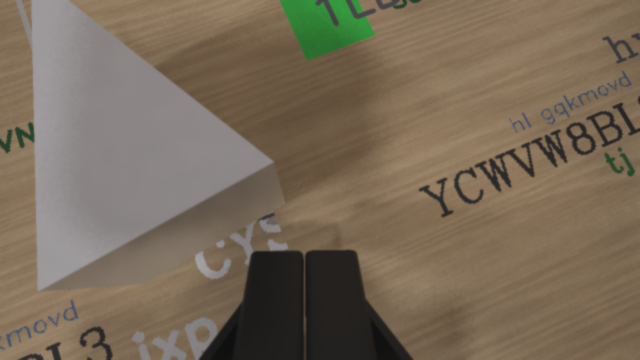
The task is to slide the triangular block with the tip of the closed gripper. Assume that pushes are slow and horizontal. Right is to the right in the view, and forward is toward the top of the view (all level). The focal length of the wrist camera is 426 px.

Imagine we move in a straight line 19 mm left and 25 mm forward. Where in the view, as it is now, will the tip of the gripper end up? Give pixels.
(216, 146)

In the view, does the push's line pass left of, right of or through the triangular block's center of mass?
Right of it

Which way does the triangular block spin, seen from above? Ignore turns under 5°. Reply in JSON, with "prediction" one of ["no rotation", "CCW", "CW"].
{"prediction": "CCW"}
